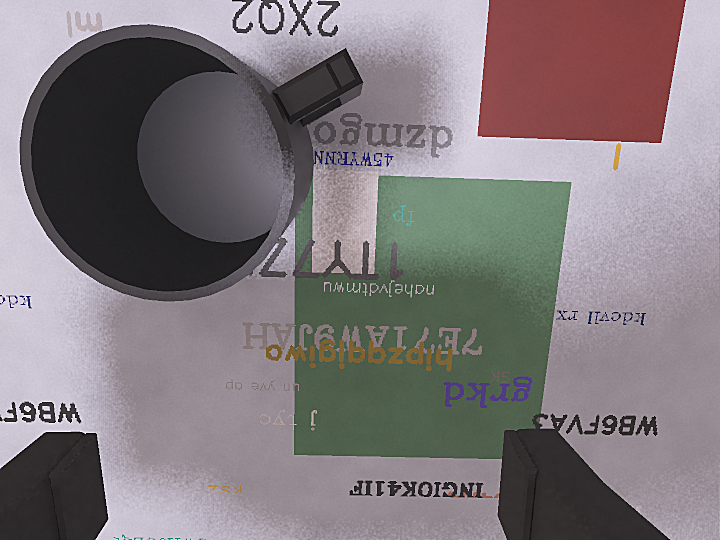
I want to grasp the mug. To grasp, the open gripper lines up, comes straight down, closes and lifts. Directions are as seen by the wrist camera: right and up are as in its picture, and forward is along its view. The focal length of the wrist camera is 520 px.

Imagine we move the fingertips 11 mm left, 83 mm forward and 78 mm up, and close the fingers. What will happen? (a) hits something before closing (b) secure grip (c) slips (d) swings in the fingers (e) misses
b
